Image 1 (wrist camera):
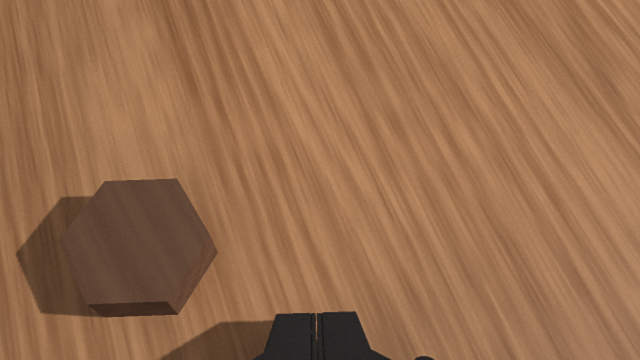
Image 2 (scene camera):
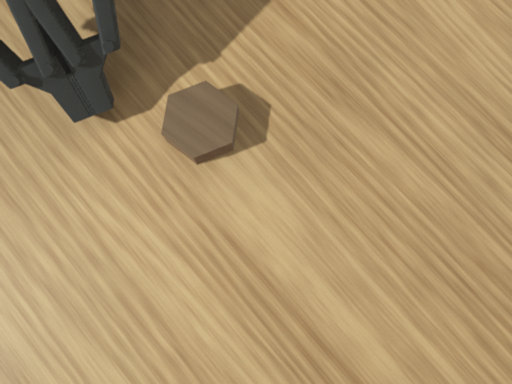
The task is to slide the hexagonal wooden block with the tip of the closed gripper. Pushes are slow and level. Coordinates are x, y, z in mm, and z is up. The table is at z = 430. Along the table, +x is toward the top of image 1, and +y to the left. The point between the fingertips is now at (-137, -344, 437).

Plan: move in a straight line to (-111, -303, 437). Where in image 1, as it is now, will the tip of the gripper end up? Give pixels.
(163, 240)

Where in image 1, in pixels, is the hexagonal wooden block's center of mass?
(141, 247)

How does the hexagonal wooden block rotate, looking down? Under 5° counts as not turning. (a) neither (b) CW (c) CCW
c
